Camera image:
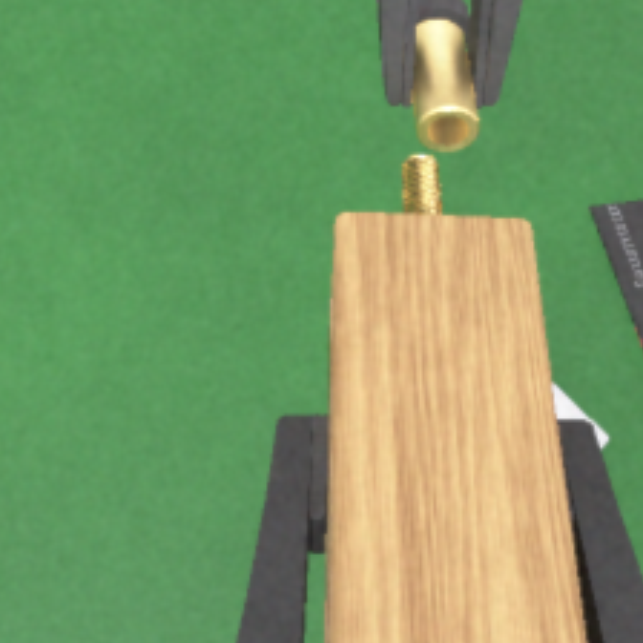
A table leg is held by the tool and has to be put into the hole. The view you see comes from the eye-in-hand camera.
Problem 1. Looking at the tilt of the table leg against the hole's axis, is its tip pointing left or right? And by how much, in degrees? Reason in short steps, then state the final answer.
Tip at x=420, y=166
50 mm back along its center line: x=436, y=476
If it were straight, that would be at x=454, y=476
The difference has a component of 17.3 px left
At about 8.21 px/mm, that's 17.3 / 8.21 = 2.1 mm
Its tail end leans asin(2.1 / 50) = 2° that way, so its tip points right
So: 2 degrees right
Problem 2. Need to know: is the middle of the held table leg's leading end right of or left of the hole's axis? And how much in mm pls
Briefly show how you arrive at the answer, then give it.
Tip at x=420, y=166, hole at x=448, y=131
Gap along the axis ≈ 6.4 mm
Pushed straight in, it lands at x=417, y=137
Its miss has a component of 31.6 px left
Scale that way ≈ 6.12 px/mm
Offset = 31.6 / 6.12 = 5.2 mm
So: 5.2 mm left
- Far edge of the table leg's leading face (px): x=422, y=178
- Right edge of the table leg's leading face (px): x=438, y=164
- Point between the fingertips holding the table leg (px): x=433, y=432
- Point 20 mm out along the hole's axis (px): x=462, y=229
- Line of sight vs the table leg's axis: 48 degrees
